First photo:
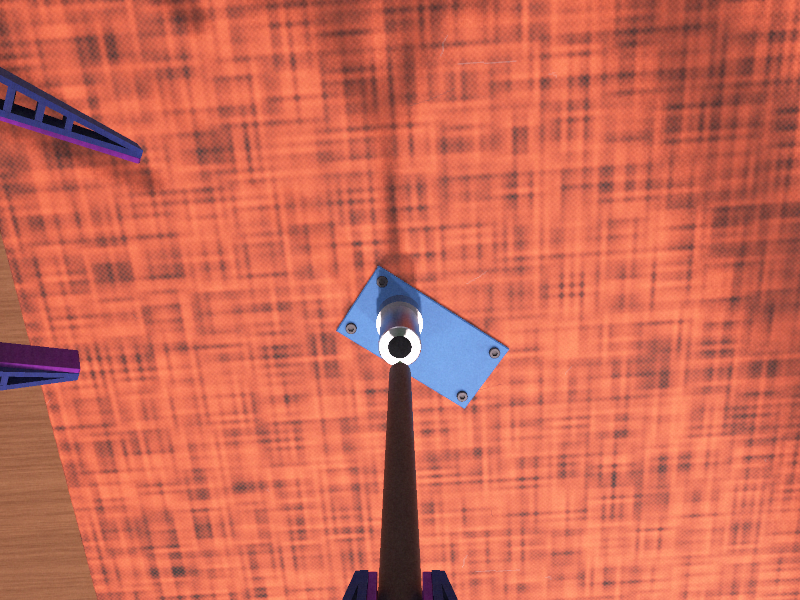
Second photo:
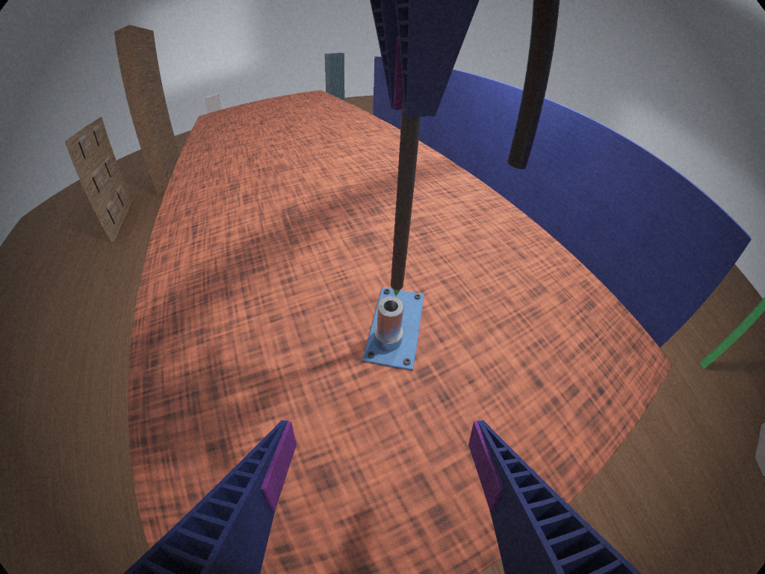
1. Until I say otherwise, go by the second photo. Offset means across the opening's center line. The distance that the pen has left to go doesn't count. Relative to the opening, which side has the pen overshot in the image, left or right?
Right
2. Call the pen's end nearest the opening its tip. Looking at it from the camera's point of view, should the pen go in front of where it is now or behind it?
front
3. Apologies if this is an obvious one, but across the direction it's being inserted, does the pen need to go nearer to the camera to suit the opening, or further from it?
nearer
